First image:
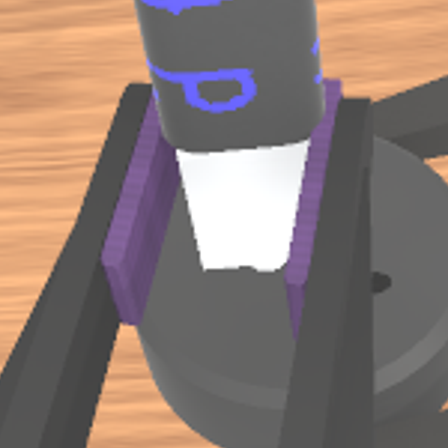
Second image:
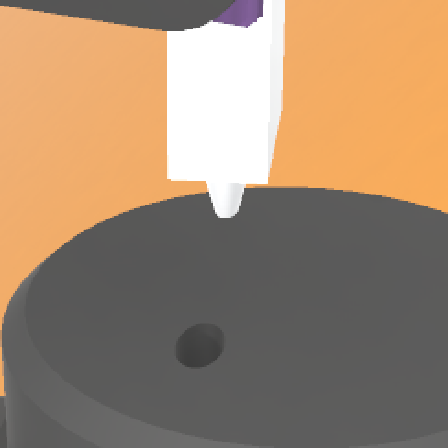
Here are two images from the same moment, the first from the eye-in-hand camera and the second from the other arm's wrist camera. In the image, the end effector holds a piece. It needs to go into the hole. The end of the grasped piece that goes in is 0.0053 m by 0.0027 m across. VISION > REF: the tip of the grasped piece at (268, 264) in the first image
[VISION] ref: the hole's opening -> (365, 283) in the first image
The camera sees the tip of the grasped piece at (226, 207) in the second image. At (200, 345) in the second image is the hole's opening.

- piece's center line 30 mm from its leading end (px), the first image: (237, 76)
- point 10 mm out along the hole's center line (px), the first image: (361, 231)
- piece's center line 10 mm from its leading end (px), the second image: (228, 65)
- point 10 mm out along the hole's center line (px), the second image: (200, 200)
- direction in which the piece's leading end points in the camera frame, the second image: [-0.02, 0.88, 0.47]
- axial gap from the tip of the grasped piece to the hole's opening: 4.9 mm
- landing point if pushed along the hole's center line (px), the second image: (226, 273)
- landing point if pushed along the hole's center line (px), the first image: (272, 289)
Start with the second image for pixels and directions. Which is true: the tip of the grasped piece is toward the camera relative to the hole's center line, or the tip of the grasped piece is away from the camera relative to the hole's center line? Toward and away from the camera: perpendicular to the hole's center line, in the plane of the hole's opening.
away
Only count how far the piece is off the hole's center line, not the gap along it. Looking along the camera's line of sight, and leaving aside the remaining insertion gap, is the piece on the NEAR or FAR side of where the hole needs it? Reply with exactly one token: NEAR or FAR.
FAR
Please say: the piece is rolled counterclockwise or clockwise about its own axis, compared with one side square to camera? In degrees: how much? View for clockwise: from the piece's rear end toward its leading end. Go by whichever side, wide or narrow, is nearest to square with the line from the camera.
clockwise, 6 degrees
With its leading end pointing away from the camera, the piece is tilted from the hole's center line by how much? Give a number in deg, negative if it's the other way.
0
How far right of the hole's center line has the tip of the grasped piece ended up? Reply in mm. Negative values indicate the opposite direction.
1.6
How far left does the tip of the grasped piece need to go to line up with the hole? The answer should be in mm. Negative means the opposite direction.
1.6
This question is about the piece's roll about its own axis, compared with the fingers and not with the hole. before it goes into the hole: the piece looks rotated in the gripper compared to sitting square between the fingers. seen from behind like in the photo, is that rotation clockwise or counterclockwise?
counterclockwise
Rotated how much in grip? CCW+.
+13°
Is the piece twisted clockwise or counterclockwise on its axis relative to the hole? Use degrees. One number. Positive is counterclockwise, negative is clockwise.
3
